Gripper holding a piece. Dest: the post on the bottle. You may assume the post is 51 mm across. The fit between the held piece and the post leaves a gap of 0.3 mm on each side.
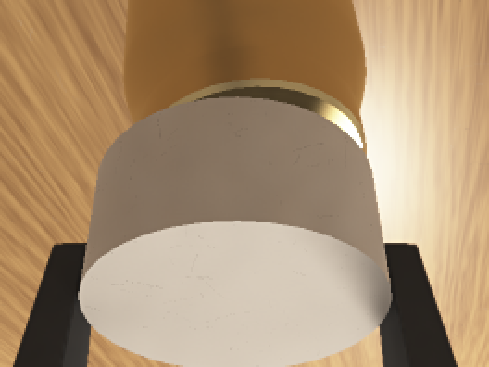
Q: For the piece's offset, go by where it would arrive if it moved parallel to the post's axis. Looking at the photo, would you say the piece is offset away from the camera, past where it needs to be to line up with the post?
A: No

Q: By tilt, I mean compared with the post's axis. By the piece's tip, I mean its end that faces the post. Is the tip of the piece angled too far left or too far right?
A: Too far right

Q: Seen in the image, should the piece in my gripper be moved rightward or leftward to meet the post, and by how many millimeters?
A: Rightward, 4.0 mm

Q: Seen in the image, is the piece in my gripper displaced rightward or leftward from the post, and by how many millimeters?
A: Leftward, 4.0 mm

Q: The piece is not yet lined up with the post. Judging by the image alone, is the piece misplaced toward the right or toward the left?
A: Toward the left
